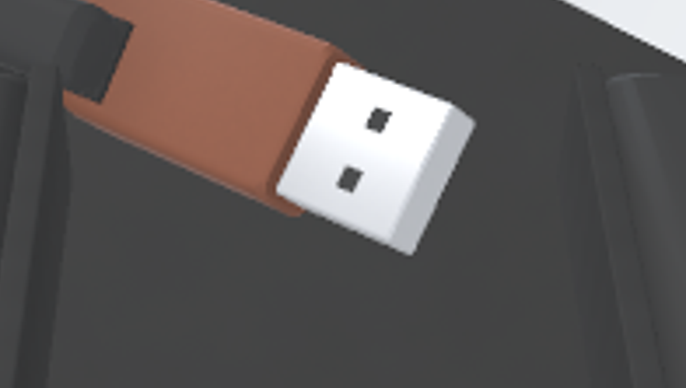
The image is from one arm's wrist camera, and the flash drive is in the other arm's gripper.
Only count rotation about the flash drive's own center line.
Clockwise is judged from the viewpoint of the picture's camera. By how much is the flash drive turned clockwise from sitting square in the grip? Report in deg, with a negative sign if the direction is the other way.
4.2
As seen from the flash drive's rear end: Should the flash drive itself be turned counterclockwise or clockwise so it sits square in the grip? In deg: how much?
Clockwise, 4.2°
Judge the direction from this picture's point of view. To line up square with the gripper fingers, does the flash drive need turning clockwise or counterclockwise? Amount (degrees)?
Counterclockwise, 4.2°
